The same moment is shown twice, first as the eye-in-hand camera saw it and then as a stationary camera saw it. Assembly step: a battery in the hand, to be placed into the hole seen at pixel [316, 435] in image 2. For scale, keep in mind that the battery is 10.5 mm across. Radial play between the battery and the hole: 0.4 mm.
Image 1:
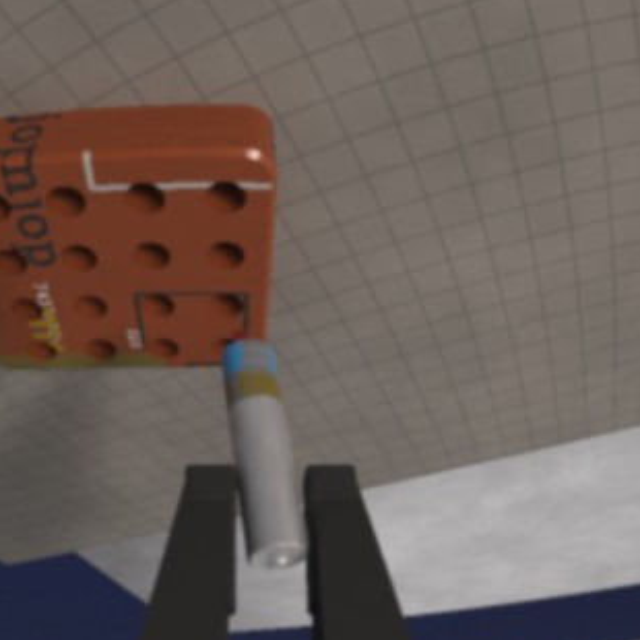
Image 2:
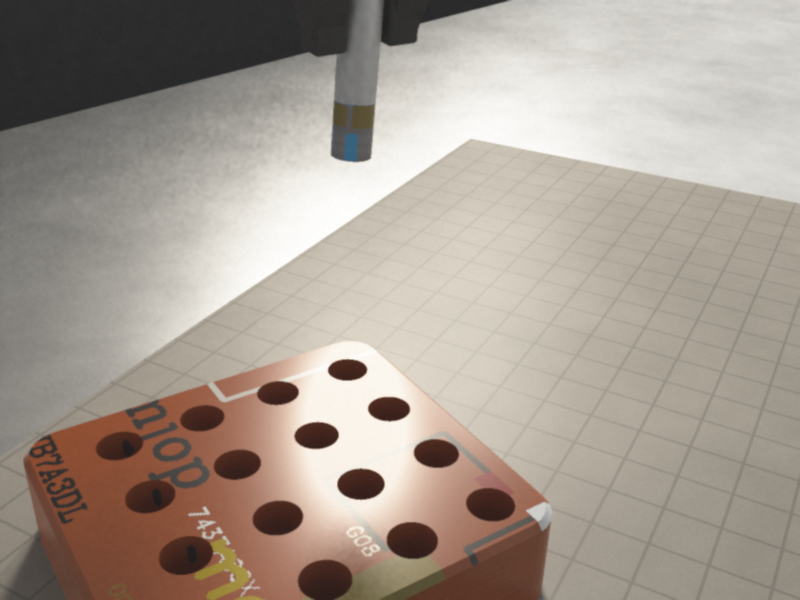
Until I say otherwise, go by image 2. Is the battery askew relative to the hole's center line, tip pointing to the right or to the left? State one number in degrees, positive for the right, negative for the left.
-4
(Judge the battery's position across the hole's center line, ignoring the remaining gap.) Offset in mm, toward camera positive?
-37.4 mm
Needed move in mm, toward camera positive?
37.4 mm
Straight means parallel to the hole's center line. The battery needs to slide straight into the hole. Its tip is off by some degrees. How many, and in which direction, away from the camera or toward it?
6 degrees, toward the camera.
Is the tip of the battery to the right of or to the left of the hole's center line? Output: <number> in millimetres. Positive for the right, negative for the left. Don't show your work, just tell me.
9.6
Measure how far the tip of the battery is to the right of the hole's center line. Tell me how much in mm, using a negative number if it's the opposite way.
9.6
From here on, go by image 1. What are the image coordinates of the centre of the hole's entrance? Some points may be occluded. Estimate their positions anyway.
(151, 256)
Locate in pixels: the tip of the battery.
(246, 355)
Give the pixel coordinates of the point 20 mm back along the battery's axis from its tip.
(259, 438)
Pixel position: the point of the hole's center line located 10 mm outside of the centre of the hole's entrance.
(148, 280)
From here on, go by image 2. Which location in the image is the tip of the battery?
(350, 157)
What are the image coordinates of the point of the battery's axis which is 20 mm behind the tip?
(356, 78)
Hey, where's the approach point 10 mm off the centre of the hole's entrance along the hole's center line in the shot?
(315, 402)
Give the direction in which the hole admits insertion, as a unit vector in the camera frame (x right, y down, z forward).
[-0.02, 0.87, 0.49]
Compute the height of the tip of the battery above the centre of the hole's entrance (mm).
59.5
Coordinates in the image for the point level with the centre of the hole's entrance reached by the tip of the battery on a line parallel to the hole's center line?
(351, 353)
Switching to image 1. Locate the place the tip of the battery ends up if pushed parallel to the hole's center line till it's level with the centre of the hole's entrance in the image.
(245, 178)
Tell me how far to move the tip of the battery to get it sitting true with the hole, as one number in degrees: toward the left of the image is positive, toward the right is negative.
-6°
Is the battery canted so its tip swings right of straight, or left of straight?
Left
